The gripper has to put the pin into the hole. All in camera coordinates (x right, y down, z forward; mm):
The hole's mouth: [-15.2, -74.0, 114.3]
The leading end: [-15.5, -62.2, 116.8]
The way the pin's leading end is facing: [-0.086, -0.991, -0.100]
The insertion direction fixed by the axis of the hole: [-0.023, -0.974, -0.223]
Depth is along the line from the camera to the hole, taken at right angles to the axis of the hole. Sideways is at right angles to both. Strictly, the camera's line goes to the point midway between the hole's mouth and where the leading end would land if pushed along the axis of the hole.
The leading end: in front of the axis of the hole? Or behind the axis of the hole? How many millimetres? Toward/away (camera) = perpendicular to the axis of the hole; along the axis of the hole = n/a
0.1 mm in front

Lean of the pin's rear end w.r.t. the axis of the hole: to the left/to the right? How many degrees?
3 degrees right

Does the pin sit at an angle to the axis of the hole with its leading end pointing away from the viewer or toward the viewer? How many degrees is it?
8 degrees away
